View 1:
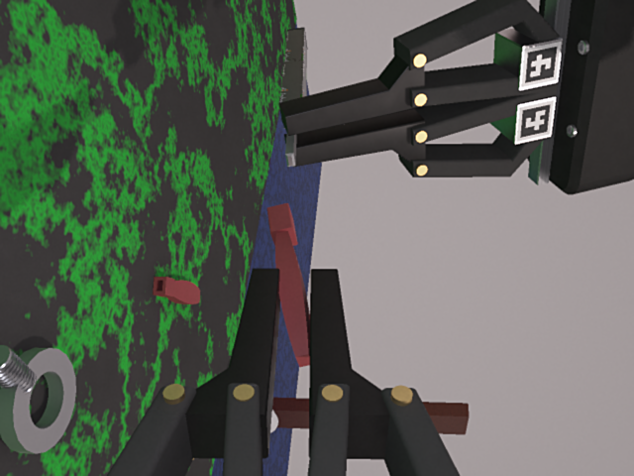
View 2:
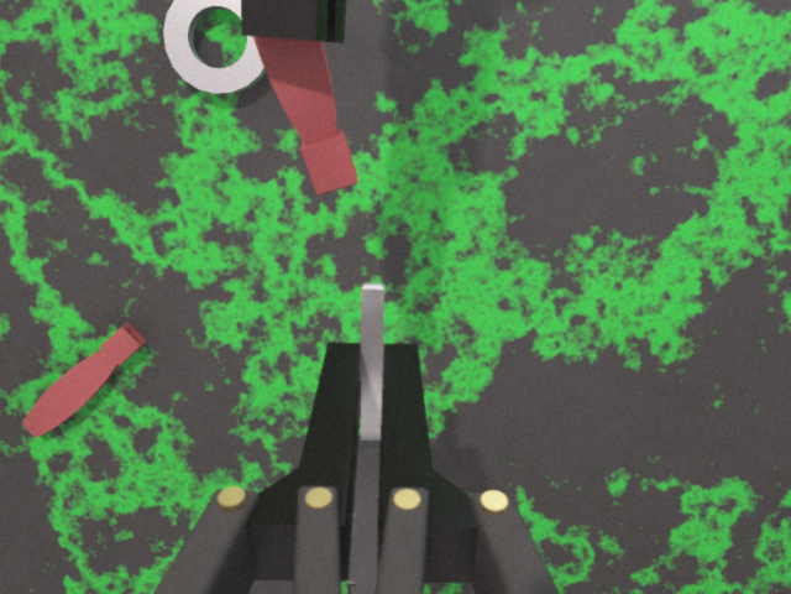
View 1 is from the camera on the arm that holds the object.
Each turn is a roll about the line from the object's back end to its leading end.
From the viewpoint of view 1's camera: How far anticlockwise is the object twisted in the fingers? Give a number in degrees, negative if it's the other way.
10
